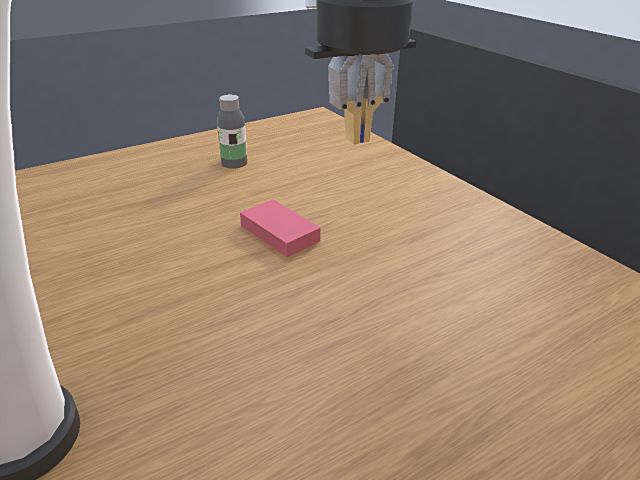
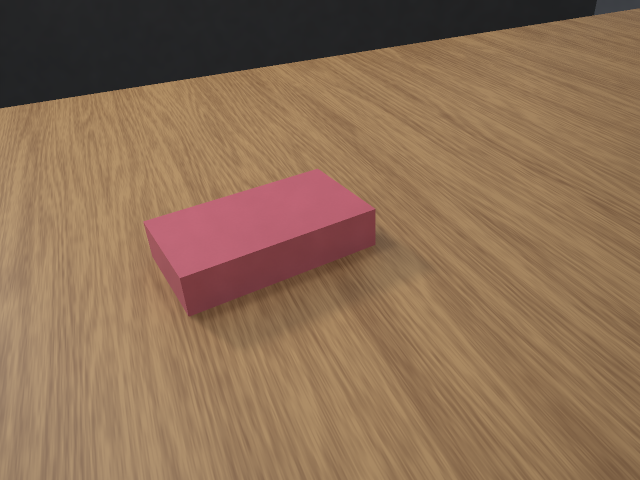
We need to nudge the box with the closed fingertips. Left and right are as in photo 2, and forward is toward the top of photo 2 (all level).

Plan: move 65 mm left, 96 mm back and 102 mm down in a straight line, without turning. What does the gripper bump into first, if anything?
Nothing
